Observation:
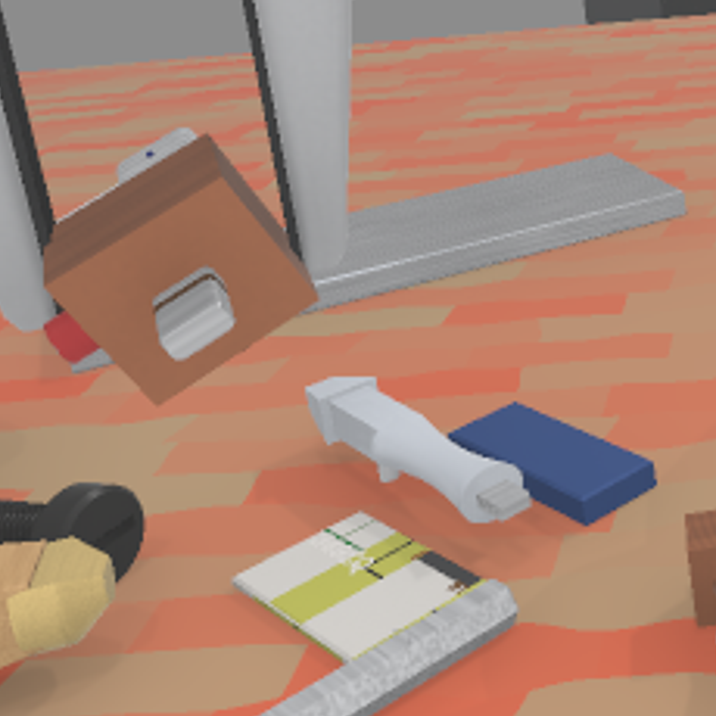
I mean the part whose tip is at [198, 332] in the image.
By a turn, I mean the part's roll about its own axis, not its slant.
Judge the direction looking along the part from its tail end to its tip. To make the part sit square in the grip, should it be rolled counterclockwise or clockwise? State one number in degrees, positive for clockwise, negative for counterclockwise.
-23

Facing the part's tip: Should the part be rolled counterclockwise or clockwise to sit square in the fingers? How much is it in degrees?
23 deg clockwise

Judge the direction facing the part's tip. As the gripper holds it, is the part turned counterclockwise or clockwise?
Counterclockwise

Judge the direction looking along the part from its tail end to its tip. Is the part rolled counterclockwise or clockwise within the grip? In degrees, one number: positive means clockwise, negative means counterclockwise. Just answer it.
23
